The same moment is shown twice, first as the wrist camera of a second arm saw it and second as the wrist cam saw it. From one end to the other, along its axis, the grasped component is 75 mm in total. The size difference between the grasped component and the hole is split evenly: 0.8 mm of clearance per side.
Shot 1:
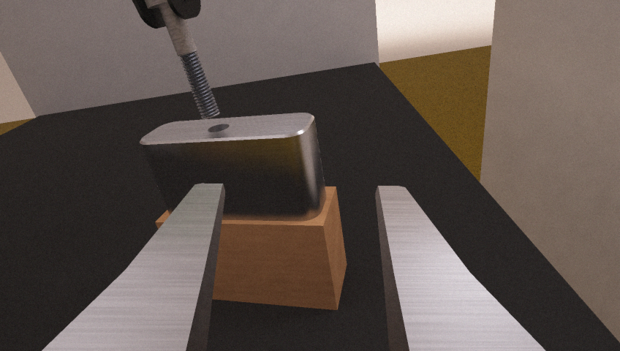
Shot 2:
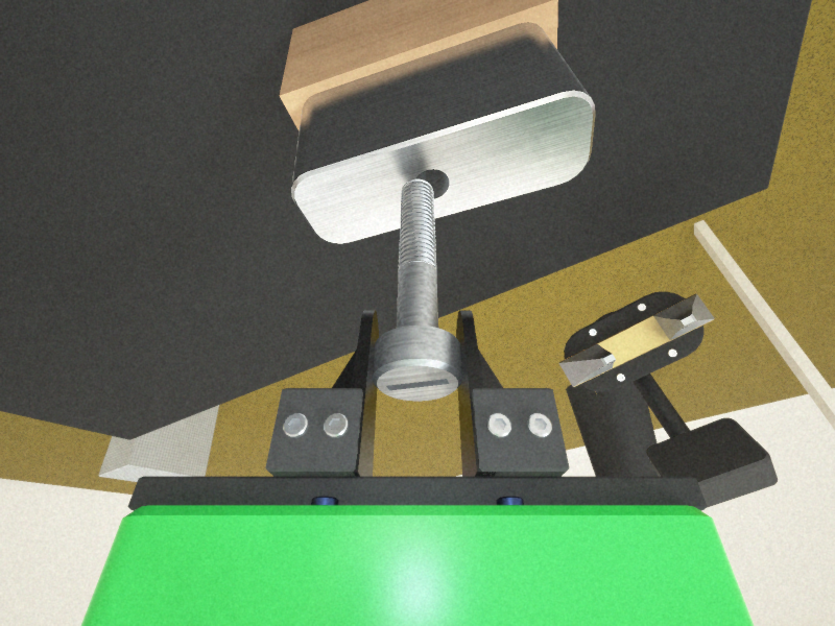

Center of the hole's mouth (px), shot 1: [218, 127]
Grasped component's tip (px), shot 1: [211, 115]
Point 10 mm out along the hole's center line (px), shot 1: [213, 112]
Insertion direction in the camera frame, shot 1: [0.15, 0.87, 0.47]
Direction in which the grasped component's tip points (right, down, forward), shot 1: [0.24, 0.87, 0.42]
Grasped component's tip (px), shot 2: [417, 192]
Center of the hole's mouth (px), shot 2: [431, 185]
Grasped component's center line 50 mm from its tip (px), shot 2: [417, 303]
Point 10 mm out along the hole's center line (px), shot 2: [434, 202]
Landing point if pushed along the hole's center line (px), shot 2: [415, 180]
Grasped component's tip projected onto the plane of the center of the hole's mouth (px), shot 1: [214, 126]

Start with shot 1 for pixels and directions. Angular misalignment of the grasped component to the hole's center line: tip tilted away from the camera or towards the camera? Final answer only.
Towards

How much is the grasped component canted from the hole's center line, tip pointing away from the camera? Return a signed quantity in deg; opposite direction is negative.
-4.1

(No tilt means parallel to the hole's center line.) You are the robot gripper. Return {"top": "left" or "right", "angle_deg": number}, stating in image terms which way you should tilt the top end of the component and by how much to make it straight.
{"top": "right", "angle_deg": 3.9}

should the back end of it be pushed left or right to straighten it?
right

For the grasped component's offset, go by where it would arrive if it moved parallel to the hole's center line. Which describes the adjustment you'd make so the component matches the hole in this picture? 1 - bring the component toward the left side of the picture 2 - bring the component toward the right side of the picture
2

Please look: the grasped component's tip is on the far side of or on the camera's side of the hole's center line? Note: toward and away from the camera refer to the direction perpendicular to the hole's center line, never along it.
Far side

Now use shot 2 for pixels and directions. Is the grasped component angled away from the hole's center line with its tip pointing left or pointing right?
Right
